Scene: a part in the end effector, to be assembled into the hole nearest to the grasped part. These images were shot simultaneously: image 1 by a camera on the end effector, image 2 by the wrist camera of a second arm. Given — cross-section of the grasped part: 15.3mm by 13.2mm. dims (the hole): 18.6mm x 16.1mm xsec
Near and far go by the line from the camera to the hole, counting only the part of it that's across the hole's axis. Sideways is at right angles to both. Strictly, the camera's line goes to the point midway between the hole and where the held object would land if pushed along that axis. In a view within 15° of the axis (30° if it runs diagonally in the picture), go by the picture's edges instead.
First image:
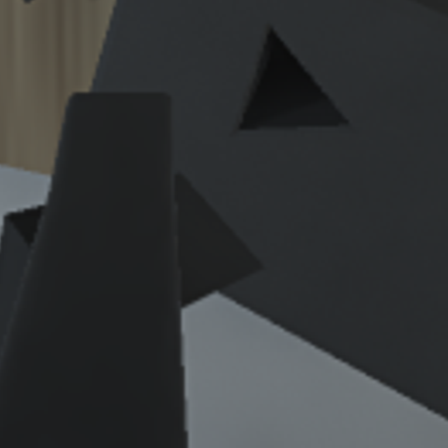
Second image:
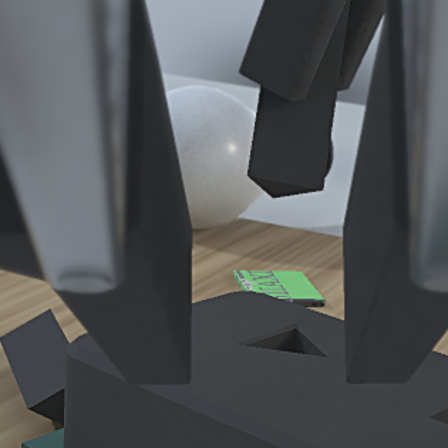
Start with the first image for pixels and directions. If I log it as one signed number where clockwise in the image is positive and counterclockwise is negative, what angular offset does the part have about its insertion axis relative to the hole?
-17°
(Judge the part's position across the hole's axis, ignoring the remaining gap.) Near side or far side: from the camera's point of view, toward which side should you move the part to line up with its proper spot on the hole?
Near side
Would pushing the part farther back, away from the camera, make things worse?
Yes
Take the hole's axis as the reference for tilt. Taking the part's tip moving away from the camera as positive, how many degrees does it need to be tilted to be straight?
-23°
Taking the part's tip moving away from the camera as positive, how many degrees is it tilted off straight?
23°
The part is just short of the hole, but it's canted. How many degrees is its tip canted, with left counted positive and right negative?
-16°
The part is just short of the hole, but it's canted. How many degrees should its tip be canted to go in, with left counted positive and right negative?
+16°
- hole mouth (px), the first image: [284, 96]
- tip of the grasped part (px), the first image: [201, 248]
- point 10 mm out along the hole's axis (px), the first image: [270, 134]
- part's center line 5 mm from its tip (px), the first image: [187, 254]
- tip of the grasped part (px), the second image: [281, 188]
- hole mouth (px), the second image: [289, 341]
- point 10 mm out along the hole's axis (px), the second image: [293, 295]
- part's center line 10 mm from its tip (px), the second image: [288, 139]
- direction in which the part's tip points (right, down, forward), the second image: [-0.14, 0.98, -0.12]
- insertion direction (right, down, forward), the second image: [-0.09, 0.93, 0.35]
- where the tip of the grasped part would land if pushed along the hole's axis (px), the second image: [267, 340]
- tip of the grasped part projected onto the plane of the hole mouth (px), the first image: [260, 106]
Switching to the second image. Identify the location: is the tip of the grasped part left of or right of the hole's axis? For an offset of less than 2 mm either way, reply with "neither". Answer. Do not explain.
left
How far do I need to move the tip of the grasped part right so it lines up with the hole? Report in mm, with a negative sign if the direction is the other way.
+4.5
